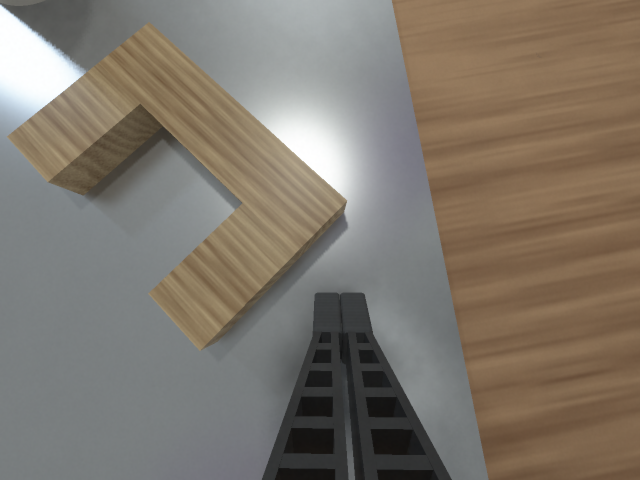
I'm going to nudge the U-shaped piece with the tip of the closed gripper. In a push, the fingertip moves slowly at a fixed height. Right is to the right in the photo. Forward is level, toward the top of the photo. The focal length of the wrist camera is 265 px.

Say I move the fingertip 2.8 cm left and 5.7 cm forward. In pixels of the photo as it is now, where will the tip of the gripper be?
(273, 170)

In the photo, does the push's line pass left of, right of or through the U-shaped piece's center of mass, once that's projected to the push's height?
Right of it

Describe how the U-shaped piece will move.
It slides, and turns counterclockwise by about 15° (seen from above).
